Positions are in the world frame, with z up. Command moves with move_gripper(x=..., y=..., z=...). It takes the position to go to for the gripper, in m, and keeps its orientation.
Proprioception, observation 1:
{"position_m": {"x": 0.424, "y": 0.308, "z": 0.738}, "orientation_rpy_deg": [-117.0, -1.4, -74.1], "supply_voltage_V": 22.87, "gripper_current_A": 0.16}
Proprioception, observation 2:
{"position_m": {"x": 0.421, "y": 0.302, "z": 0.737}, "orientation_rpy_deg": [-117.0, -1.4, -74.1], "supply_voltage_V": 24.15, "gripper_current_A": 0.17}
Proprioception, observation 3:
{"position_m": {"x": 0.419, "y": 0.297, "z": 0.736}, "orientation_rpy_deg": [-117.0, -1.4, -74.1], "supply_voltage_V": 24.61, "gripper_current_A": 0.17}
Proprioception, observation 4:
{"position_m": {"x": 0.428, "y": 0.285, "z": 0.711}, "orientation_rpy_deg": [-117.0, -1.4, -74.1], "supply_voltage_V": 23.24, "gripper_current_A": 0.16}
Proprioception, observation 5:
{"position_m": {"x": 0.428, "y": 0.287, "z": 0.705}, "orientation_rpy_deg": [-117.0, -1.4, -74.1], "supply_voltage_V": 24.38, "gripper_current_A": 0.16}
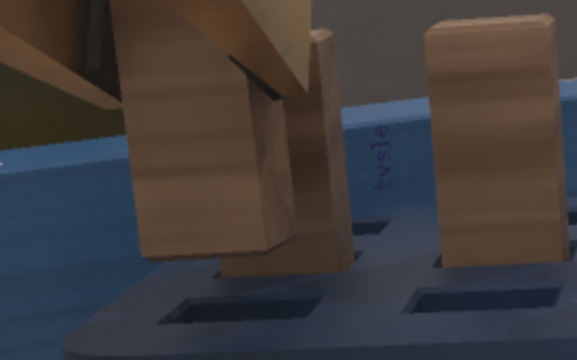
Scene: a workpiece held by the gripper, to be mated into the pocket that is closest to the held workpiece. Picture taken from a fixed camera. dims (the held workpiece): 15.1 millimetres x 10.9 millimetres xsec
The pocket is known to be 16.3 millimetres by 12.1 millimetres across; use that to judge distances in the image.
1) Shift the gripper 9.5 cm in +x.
move_gripper(x=0.523, y=0.287, z=0.705)
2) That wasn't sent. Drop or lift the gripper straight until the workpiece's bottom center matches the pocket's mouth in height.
move_gripper(x=0.428, y=0.287, z=0.698)
